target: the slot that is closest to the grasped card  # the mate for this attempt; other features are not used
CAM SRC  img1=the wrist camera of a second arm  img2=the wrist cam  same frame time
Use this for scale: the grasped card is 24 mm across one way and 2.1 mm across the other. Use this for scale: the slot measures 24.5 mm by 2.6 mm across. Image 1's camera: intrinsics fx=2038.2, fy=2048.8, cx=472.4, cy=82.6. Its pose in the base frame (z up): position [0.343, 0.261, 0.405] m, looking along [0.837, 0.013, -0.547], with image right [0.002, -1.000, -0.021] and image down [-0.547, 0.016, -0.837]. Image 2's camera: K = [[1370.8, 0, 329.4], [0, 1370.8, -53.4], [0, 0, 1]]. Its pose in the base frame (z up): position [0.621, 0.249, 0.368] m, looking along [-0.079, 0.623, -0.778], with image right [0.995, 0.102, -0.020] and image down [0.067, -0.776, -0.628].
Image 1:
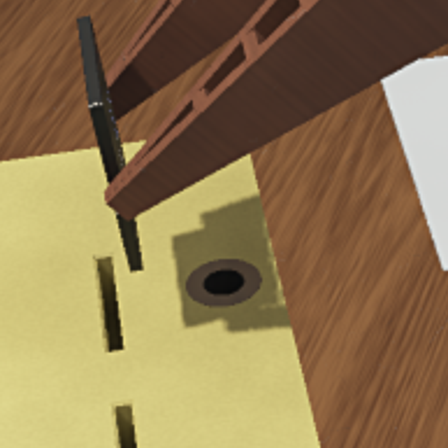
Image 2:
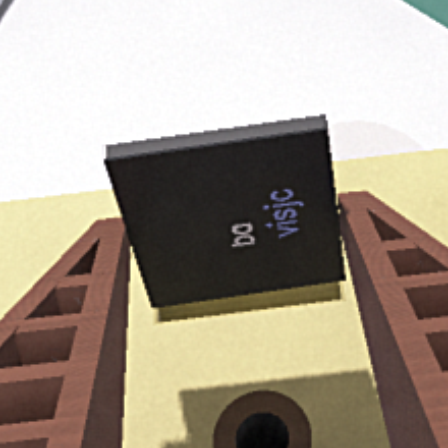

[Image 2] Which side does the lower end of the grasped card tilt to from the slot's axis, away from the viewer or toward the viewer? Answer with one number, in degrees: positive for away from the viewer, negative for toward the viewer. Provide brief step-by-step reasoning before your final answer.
If it were straight, the grasped card would be seen about 25° from end-on
It's seen about 30° from end-on
Its back end leans 30 - 25 = 5° away from the viewer, so its lower end points toward the viewer
Answer: -5
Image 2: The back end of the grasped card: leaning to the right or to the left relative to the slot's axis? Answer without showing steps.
left
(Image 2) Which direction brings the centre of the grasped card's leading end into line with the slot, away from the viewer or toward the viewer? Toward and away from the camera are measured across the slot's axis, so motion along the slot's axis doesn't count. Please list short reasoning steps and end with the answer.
Image 2: lower end at (248, 287), slot at (249, 300)
Image 1: lower end at (129, 223), slot at (109, 300)
Let g be the gap along the axis, d the offset away from image 2's camera, and s the offset to the right in image 2
s ≈ 0.2 mm
In image 2 it looks 1.5 mm out along the axis: 0.42 g + 0.91 d = 1.5
In image 1 it looks 11.4 mm out along the axis: 0.79 g - 0.02 d + 0.62 s = 11.4
Solving: g = 14.1 mm, d = -4.9 mm
Answer: away
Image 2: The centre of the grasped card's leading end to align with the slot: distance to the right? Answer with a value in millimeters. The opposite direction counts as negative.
-0.2
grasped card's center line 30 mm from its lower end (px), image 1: (91, 70)
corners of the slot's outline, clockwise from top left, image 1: (96, 256), (111, 253), (123, 347), (107, 350)
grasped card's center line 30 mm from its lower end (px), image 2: (217, 147)
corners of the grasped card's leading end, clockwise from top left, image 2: (151, 294), (344, 266), (346, 281), (152, 309)
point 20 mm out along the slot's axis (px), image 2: (238, 230)
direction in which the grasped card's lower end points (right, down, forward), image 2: [0.07, 0.68, 0.73]
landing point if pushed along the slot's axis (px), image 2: (255, 335)
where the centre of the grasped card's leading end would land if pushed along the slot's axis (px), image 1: (139, 294)
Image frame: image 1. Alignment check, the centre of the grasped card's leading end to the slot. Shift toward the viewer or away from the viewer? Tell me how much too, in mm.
toward, 0.4 mm
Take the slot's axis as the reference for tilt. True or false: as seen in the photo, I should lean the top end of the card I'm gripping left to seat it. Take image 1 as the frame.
False
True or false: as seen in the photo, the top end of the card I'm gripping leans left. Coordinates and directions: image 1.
True
